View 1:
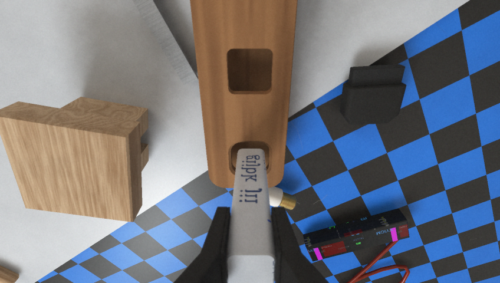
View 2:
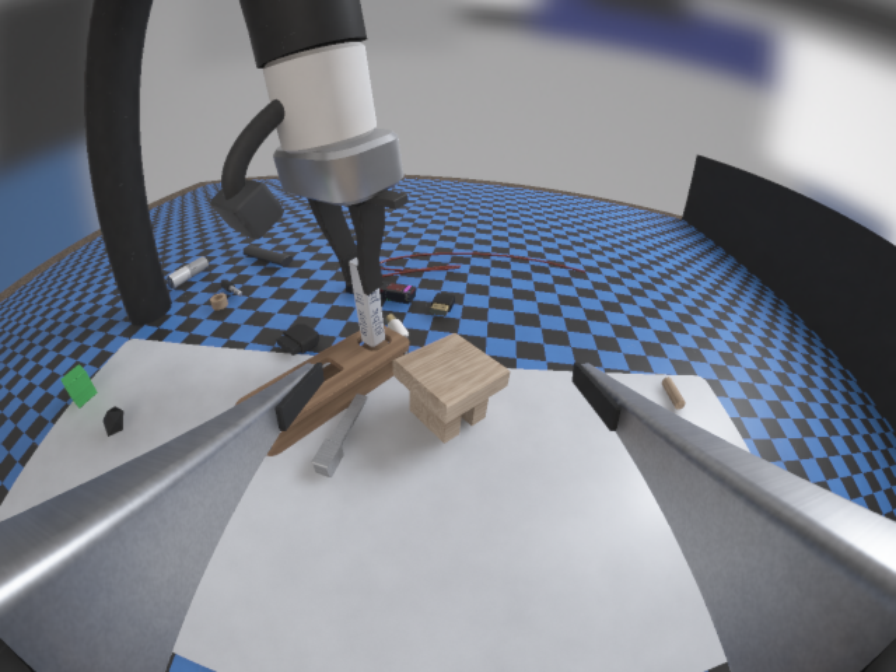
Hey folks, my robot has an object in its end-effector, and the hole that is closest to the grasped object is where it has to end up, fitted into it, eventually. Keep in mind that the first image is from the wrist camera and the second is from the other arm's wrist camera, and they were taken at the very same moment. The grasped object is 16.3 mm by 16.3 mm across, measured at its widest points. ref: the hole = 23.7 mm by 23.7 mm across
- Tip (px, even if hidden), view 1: (250, 160)
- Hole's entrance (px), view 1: (250, 159)
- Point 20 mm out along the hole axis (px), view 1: (250, 180)
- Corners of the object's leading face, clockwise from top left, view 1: (238, 148), (263, 149), (263, 170), (238, 170)
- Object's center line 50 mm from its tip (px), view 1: (250, 216)
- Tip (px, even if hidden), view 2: (373, 339)
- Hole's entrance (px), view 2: (374, 340)
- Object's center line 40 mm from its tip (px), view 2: (367, 301)
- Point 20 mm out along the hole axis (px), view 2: (372, 320)
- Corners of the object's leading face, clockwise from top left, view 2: (361, 340), (374, 331), (385, 338), (373, 347)
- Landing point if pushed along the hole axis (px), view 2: (373, 340)
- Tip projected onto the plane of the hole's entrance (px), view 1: (250, 159)

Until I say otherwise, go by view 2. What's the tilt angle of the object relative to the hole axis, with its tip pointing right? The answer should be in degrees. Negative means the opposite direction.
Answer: 4

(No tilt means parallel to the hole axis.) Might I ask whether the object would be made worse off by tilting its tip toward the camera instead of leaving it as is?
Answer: No

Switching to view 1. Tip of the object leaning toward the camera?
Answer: No

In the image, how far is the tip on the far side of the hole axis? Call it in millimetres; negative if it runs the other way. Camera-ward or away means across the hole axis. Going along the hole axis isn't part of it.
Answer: -0.4
